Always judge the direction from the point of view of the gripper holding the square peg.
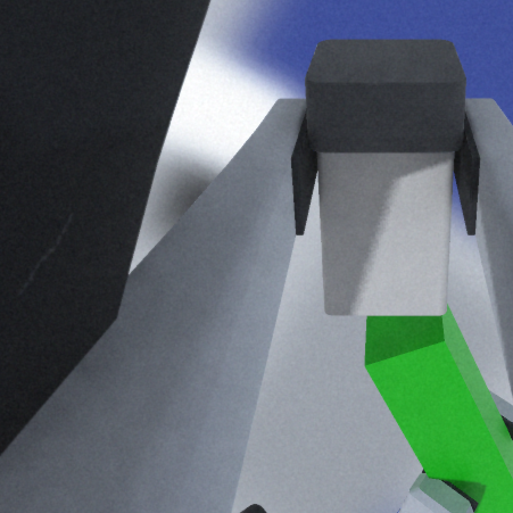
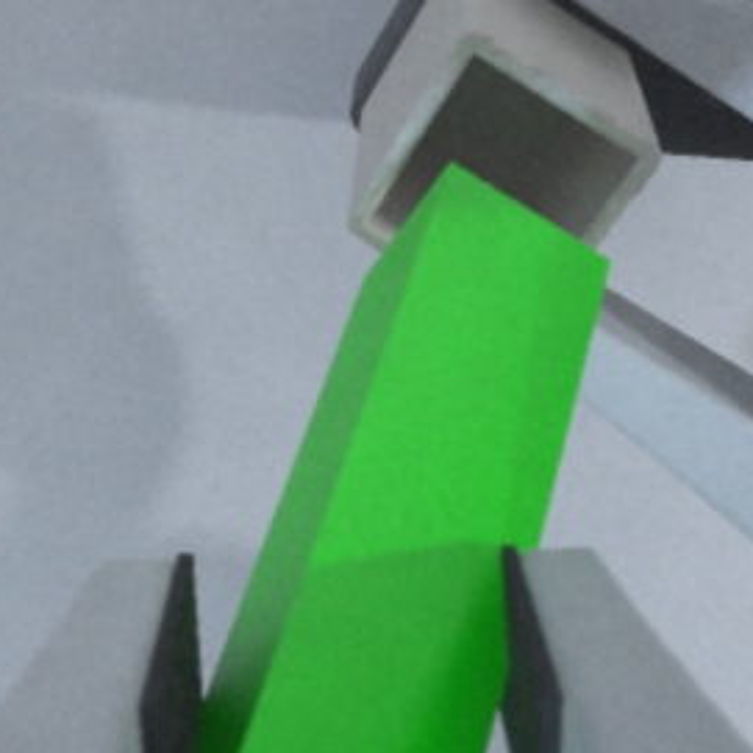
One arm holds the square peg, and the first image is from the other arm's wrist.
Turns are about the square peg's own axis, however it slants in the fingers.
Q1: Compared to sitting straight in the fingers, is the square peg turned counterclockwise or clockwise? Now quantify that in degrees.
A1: Clockwise, 28 degrees
